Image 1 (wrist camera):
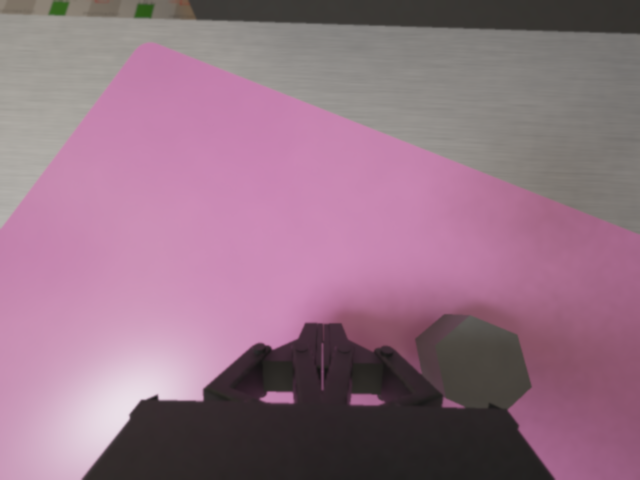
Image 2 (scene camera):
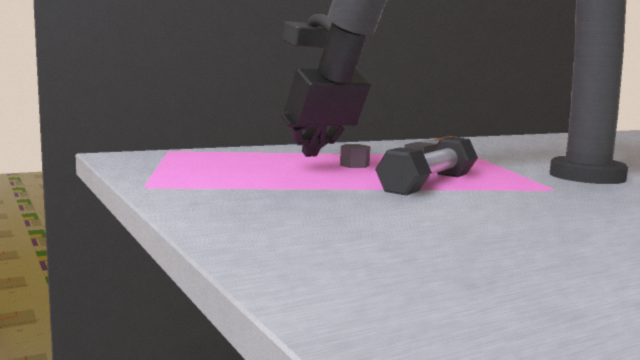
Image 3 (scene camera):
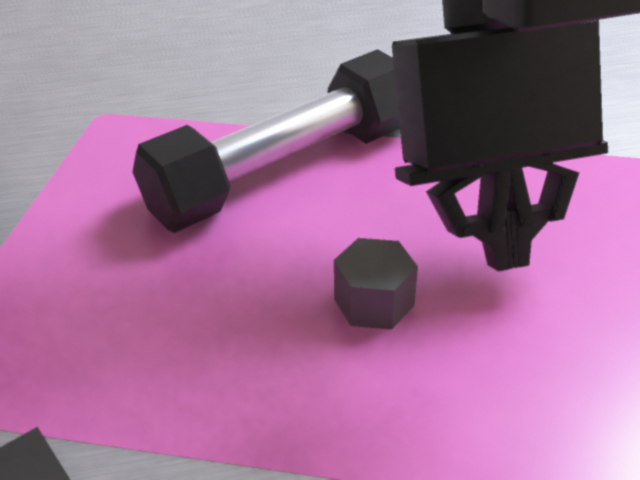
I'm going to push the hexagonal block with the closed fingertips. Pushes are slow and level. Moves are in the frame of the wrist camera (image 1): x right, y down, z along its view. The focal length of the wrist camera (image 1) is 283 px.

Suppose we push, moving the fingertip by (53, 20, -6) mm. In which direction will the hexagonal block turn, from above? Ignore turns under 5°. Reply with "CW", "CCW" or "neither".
CCW
